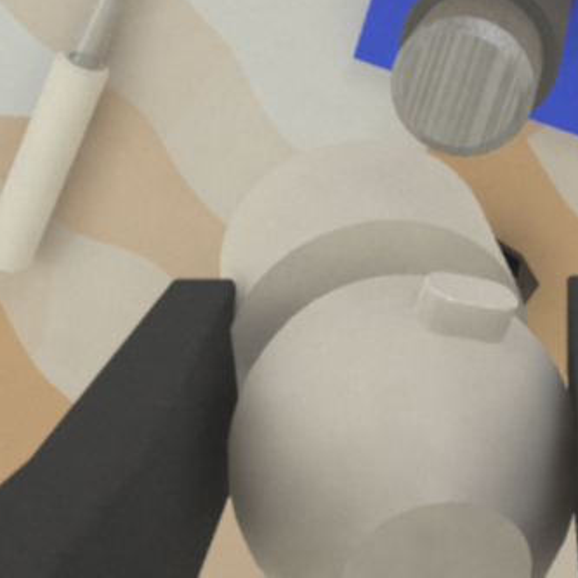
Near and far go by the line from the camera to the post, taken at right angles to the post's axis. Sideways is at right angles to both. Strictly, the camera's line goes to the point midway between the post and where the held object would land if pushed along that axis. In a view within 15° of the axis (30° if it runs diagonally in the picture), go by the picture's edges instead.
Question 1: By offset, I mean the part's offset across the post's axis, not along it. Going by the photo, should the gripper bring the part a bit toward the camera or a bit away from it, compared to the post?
A bit toward the camera, 4.0 mm.
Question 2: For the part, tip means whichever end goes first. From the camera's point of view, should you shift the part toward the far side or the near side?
The near side
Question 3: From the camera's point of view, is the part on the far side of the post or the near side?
The far side
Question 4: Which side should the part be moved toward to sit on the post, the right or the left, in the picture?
right
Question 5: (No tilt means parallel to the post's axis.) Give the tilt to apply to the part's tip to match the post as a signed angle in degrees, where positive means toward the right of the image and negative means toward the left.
+20°
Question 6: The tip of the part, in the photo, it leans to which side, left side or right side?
left
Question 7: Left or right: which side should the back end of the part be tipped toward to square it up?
Left
